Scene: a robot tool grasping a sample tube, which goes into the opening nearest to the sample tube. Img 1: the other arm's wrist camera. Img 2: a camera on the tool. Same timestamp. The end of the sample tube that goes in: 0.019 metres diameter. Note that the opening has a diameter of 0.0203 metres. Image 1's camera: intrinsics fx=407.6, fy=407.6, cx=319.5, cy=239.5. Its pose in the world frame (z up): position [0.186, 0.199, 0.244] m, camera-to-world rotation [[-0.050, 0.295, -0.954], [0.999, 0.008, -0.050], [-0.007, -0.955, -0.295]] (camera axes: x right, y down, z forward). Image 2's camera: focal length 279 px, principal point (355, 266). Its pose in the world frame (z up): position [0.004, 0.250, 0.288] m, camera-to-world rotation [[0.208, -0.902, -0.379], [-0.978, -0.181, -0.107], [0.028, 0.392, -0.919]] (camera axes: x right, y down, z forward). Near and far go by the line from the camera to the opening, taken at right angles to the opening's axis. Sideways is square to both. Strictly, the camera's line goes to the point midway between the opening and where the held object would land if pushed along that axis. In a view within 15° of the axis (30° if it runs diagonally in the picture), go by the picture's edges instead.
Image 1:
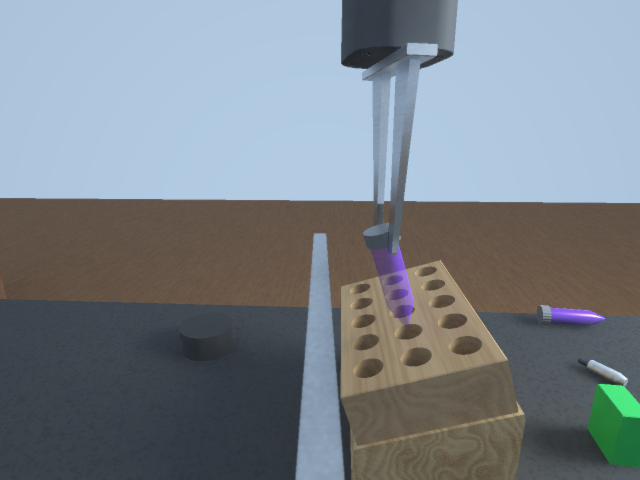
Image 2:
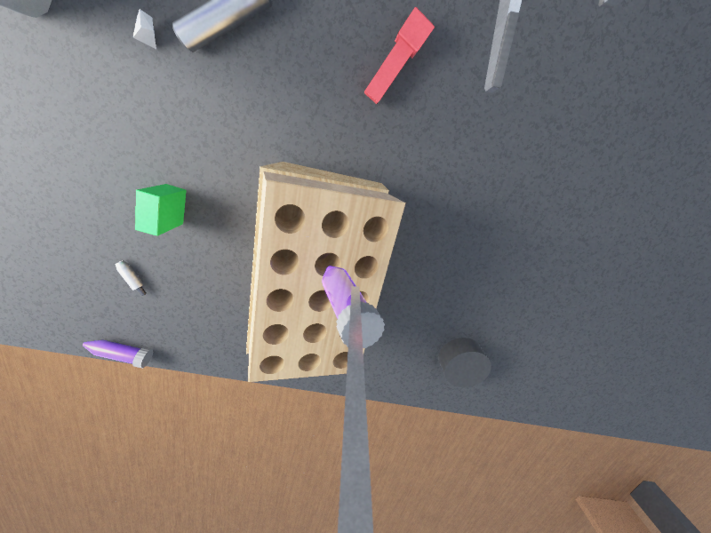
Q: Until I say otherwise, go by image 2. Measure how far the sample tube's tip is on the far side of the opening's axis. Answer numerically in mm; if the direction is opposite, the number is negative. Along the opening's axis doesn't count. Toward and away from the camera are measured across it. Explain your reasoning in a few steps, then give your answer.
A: Image 2: tip at (330, 268), opening at (327, 265)
Image 1: tip at (406, 323), opening at (408, 331)
Let g be the gap along the axis, d the offset away from image 2's camera, and s the offset to the right in image 2
s ≈ 0.0 mm
In image 2 it looks 3.3 mm out along the axis: 0.48 g + 0.88 d = 3.3
In image 1 it looks 5.7 mm out along the axis: 0.86 g + 0.42 d - 0.3 s = 5.7
Solving: g = 6.5 mm, d = 0.2 mm
Final answer: 0.2
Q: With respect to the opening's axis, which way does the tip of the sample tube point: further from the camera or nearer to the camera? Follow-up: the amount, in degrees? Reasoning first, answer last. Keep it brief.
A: If it were straight, the sample tube would be seen about 30° from end-on
It's seen about 30° from end-on
Its back end leans 30 - 30 = 0°
Final answer: 0°
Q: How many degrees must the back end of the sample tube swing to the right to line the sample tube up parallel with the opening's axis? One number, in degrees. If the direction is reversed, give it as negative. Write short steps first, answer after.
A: Tip at (330, 268)
50 mm back along its center line: (349, 306)
If it were straight, that would be at (349, 306)
The difference has a component of 0.0 px to the right
At about 1.71 px/mm, that's 0.0 / 1.71 = 0.0 mm
Its back end leans asin(0.0 / 50) = 0° that way
Final answer: 0
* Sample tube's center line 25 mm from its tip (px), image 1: (397, 293)
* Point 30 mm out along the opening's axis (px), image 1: (398, 295)
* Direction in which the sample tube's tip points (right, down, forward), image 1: [0.30, 0.92, 0.27]
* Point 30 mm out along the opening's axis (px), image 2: (338, 284)
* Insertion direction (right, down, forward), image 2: [-0.31, -0.43, 0.85]
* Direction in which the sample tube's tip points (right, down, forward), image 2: [-0.31, -0.43, 0.85]
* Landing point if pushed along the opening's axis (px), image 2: (328, 265)
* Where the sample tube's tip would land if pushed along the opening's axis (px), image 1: (408, 331)
